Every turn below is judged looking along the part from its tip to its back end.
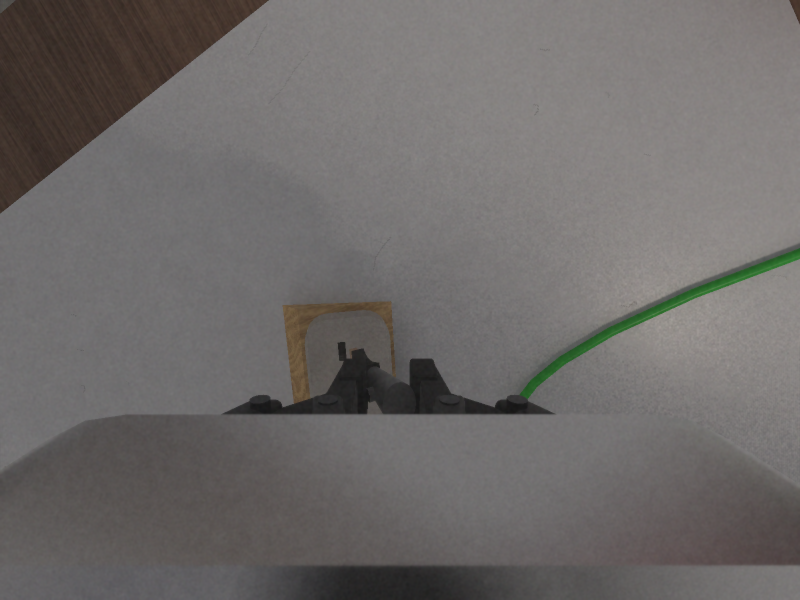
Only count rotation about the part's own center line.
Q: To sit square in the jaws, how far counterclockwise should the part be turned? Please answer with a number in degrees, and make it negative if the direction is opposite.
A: 7
